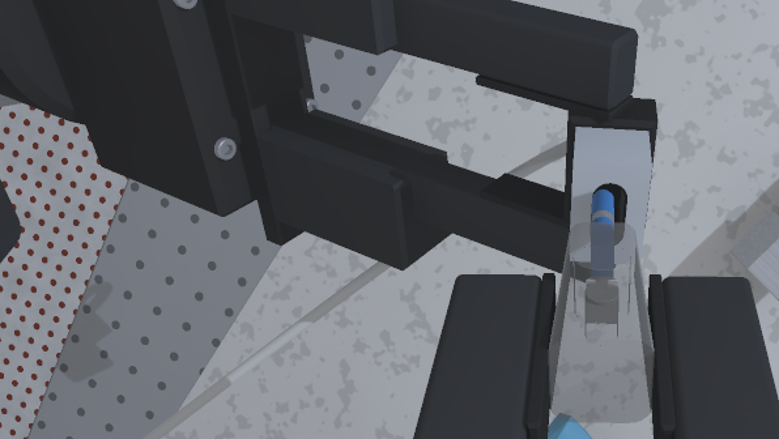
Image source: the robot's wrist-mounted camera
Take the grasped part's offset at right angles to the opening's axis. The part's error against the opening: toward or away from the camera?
Toward

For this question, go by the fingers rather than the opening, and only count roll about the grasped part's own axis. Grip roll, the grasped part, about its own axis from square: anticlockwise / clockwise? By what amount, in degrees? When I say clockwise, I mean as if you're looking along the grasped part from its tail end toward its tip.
0°

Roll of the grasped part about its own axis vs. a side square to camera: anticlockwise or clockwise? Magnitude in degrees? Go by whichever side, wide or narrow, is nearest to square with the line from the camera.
0°

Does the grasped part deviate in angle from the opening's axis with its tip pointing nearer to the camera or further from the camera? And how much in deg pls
0°

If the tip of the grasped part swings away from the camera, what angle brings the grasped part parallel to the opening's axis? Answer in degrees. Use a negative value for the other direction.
0

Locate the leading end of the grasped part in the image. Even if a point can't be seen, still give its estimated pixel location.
(602, 212)

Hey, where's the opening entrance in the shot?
(608, 216)

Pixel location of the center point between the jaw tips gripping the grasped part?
(601, 298)

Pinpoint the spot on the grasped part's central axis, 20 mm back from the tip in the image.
(602, 285)

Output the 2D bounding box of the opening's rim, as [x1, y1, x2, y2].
[592, 186, 624, 244]

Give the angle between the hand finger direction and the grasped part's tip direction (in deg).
0

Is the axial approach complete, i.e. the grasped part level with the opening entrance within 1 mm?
yes

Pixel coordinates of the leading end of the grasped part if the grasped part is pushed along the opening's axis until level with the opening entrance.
(602, 210)

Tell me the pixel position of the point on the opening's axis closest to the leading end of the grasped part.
(608, 218)

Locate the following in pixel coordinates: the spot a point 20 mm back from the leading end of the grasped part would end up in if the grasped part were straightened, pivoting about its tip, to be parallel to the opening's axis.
(602, 285)
